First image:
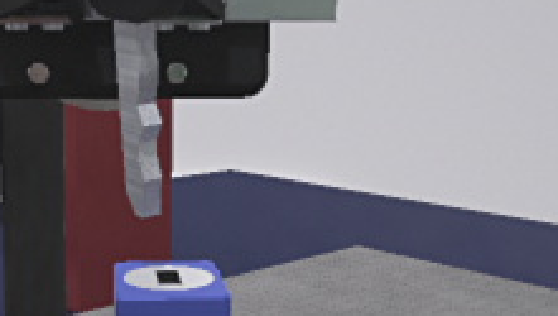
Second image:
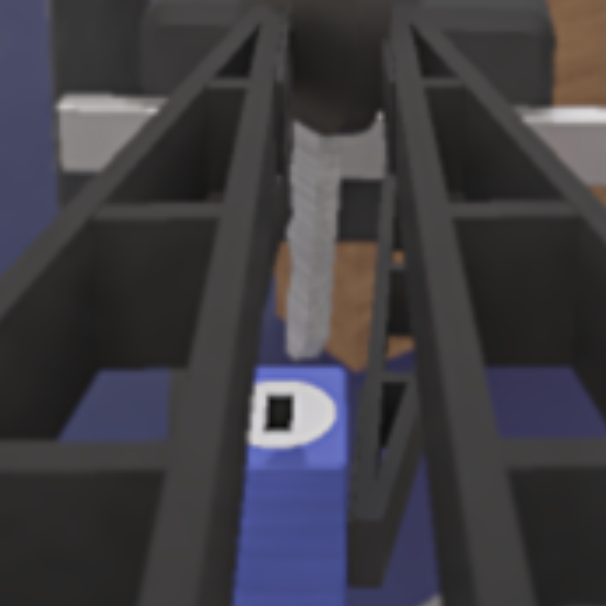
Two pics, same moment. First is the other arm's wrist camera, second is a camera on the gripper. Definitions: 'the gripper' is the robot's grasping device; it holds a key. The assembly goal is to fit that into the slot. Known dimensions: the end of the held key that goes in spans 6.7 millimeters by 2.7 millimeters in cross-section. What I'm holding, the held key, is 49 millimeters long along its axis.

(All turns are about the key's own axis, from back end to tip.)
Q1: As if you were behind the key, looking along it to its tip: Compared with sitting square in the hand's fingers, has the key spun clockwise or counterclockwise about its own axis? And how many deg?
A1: 26° counterclockwise

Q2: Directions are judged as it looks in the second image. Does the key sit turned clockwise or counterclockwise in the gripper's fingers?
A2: counterclockwise

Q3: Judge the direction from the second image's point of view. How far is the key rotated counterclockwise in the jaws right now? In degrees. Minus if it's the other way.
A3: 26

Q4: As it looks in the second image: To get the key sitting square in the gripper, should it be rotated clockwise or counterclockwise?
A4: clockwise
